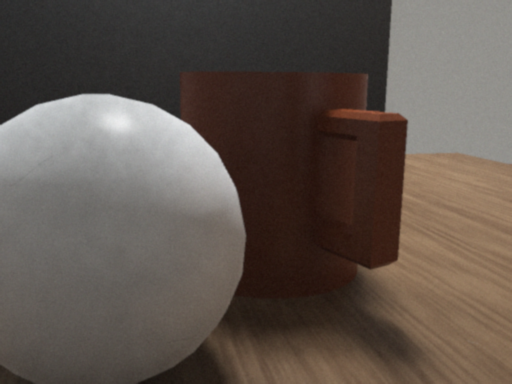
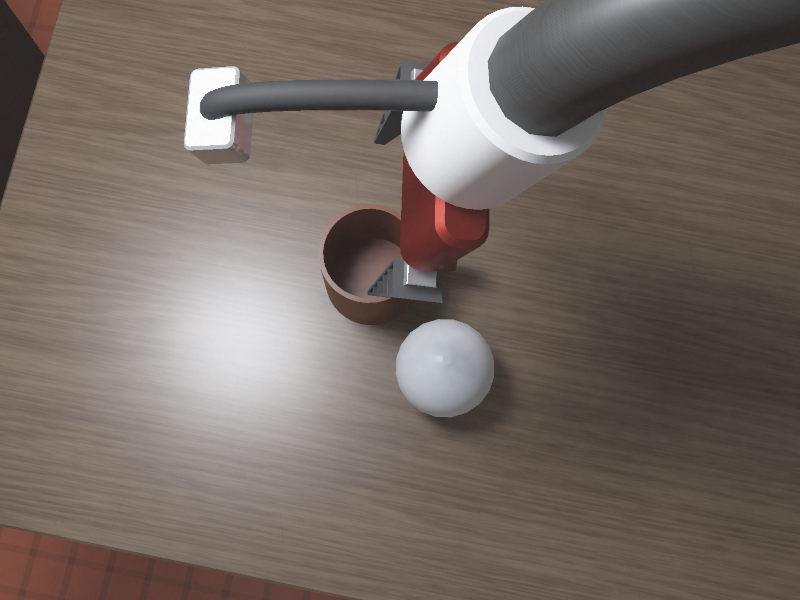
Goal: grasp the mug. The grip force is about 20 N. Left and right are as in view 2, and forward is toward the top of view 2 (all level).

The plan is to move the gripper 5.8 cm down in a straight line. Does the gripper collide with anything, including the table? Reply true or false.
false
